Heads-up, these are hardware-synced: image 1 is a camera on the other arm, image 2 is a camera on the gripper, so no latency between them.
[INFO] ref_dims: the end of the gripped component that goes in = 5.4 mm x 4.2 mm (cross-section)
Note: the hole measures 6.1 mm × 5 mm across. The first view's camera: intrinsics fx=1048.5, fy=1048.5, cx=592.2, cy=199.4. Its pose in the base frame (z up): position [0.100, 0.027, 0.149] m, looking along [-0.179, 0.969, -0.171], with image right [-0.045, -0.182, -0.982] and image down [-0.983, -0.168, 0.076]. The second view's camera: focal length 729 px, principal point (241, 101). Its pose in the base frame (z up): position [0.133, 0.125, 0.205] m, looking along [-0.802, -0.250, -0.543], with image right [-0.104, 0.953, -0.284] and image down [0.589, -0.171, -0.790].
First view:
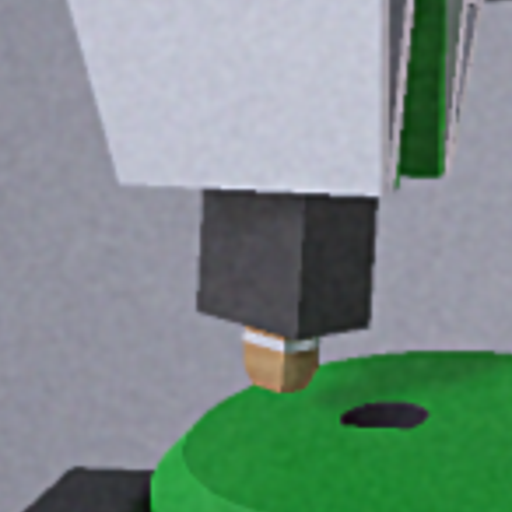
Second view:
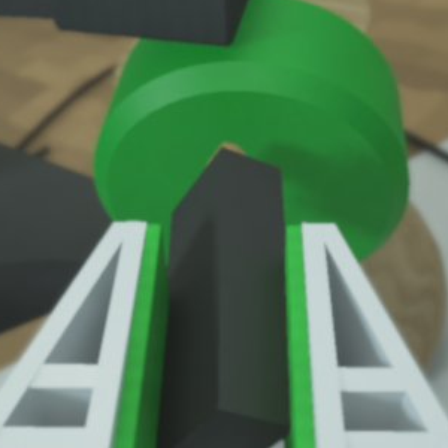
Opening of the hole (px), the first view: (384, 416)
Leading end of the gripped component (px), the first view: (278, 385)
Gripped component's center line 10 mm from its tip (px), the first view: (286, 249)
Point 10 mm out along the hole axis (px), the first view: (380, 286)
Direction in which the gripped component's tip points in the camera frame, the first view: [-0.08, 0.99, 0.08]
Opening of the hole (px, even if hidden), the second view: (249, 184)
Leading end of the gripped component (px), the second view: (225, 156)
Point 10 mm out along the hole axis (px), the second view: (241, 253)
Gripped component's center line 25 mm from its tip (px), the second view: (223, 384)
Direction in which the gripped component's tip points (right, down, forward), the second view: [-0.01, -0.68, 0.73]
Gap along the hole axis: 3.0 mm
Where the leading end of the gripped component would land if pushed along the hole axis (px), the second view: (227, 137)
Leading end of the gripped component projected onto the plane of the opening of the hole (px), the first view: (280, 424)
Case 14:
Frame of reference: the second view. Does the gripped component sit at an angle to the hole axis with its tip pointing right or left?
Left
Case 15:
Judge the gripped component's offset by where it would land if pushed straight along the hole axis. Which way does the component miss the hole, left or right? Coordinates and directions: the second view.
left
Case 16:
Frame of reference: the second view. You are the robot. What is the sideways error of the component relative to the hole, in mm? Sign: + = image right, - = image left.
-3.1 mm
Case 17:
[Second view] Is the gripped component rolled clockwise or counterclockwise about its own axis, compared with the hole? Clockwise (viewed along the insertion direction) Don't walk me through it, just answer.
Clockwise
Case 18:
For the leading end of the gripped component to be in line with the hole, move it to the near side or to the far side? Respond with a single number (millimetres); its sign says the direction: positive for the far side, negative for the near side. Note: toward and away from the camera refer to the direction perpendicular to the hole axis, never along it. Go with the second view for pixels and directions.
6.8
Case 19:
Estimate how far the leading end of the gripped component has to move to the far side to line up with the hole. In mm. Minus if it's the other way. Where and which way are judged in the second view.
6.8
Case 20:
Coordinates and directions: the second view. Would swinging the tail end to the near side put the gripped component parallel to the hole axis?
Yes
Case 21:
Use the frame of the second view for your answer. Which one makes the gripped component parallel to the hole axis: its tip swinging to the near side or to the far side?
Far side
